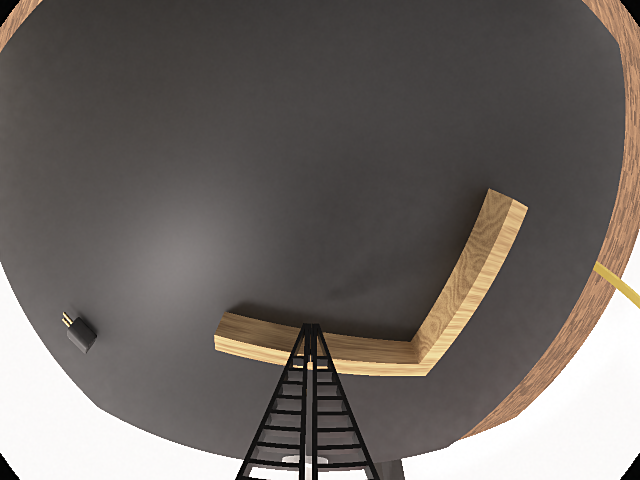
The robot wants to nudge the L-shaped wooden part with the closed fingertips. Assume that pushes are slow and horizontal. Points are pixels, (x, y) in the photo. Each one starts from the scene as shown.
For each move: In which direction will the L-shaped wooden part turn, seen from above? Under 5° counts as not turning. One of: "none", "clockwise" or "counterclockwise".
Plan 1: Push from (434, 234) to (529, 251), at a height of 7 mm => clockwise
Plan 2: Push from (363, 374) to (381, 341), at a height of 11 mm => none
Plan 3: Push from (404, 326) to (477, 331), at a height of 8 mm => none
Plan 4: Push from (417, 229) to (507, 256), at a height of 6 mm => clockwise
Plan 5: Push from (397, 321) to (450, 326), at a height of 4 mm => none
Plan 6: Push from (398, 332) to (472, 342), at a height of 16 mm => none
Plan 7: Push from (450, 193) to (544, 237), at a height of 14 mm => clockwise
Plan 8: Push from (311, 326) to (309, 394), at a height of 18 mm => counterclockwise
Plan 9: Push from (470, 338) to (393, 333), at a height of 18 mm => none
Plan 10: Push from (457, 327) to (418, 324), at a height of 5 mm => none
